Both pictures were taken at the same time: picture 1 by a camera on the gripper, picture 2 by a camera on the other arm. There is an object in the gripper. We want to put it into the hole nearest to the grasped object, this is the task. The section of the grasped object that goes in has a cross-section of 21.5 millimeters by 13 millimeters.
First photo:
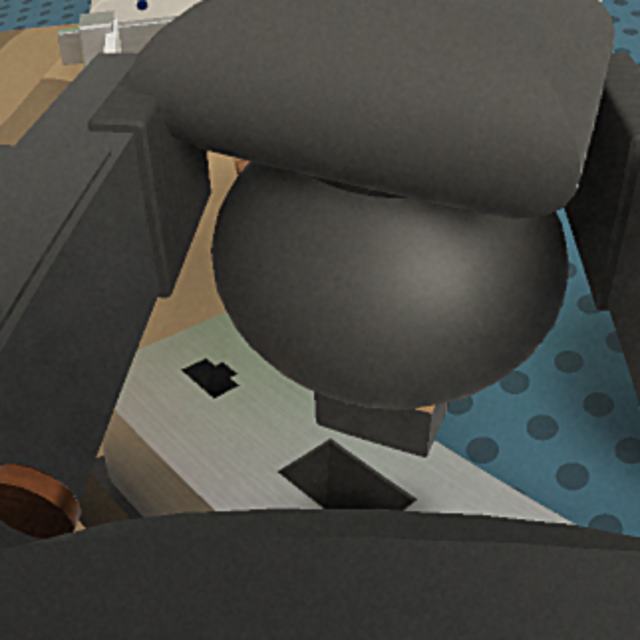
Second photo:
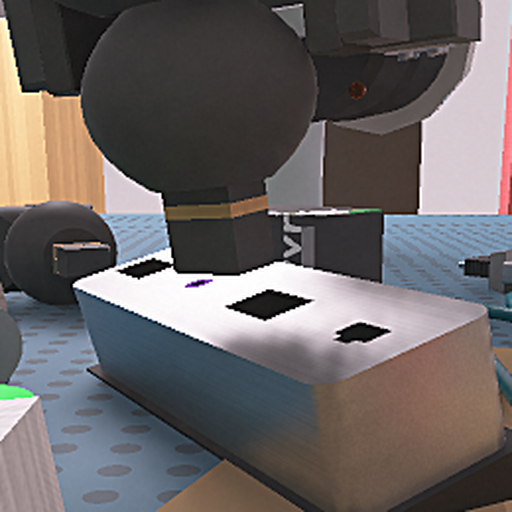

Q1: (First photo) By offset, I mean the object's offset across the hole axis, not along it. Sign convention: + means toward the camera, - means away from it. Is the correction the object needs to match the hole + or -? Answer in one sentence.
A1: The correction is +.

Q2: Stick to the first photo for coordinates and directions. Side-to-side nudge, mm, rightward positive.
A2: -5 mm

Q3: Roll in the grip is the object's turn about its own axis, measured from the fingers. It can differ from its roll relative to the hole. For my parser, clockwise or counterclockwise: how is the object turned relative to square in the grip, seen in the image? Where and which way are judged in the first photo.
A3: clockwise

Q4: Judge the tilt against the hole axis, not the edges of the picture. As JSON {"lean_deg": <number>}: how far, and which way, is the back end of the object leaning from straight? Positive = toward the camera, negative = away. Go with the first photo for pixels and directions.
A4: {"lean_deg": 7}

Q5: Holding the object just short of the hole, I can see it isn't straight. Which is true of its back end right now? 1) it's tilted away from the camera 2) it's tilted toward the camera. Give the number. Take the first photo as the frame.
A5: 2

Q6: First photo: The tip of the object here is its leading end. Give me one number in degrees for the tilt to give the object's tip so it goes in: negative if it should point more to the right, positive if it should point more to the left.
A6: +4°

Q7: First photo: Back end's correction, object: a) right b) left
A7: a

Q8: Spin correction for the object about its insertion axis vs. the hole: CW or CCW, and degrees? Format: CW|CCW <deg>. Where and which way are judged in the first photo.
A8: CW 21

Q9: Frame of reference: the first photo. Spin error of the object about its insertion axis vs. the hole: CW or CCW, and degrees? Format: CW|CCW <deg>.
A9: CCW 21
